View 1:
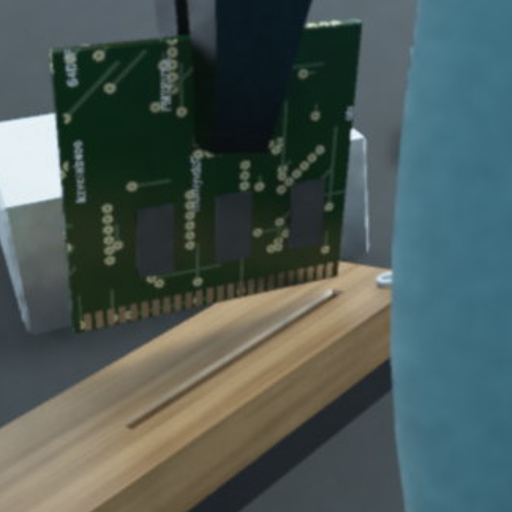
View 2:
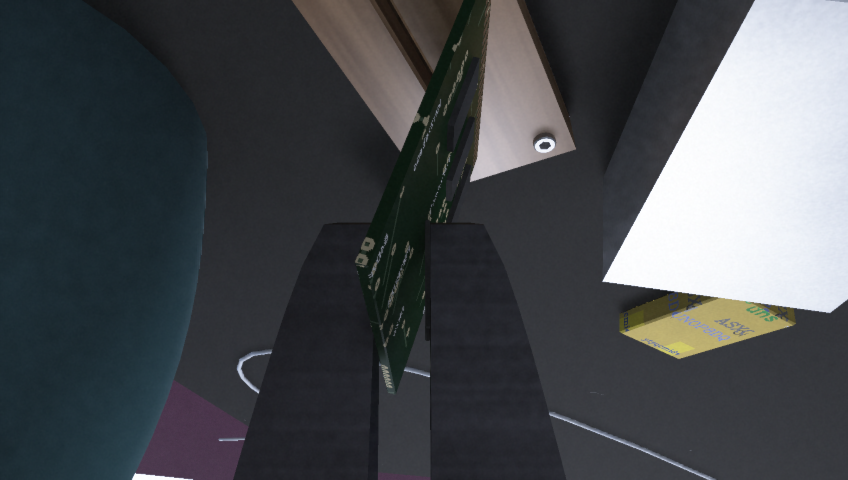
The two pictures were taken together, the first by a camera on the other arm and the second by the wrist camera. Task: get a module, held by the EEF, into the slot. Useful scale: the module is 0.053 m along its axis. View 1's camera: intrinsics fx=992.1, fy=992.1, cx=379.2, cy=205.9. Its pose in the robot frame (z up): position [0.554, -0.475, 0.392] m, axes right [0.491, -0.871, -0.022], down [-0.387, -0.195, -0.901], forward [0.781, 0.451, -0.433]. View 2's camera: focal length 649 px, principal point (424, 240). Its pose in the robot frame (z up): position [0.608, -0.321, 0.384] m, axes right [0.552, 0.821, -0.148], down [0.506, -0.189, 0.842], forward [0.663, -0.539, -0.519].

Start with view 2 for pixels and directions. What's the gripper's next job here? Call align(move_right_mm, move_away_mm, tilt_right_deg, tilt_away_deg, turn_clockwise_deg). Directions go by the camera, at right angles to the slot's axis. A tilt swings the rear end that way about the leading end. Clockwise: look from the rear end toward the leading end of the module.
align(-11.9, -0.1, 19, -6, -25)
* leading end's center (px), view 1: (212, 301)
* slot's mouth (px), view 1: (242, 351)
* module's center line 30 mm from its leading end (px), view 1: (214, 162)
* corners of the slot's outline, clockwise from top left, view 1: (123, 423), (331, 290), (340, 292), (132, 426)
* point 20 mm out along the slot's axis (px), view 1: (218, 247)
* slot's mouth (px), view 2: (413, 55)
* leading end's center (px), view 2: (480, 72)
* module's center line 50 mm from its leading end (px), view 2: (387, 324)
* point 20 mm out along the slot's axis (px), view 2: (413, 132)
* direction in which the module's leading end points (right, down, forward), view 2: [0.31, -0.84, 0.45]
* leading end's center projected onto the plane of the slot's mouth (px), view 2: (478, 51)
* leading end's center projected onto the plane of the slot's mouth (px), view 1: (219, 329)
